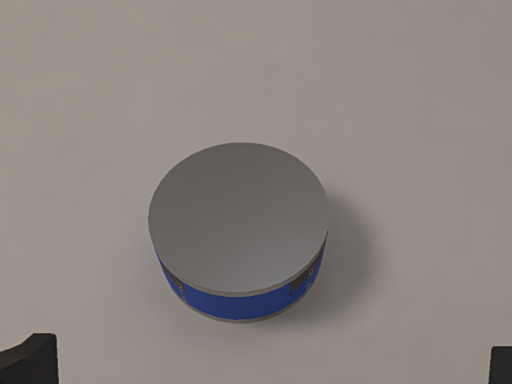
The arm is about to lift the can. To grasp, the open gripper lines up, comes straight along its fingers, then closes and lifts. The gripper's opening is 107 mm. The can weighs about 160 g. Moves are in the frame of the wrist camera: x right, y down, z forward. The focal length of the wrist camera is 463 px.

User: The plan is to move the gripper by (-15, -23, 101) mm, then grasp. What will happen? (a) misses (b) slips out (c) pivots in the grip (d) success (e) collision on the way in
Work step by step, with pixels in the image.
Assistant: Open fingertips: (118, 234) and (346, 239)
Their height above the table: 28 mm
Way in: clear.
The fingers overlap it by 16 mm from their tips.
Width at the pads: 83 mm
Once gripped, the pads press on it about 10° from head-on.
Weight: about 160 g
Center of mass: (240, 228)
The pads can hold that.
Answer: d

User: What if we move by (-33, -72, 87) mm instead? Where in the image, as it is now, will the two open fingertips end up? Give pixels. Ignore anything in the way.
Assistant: (67, 126) and (310, 129)
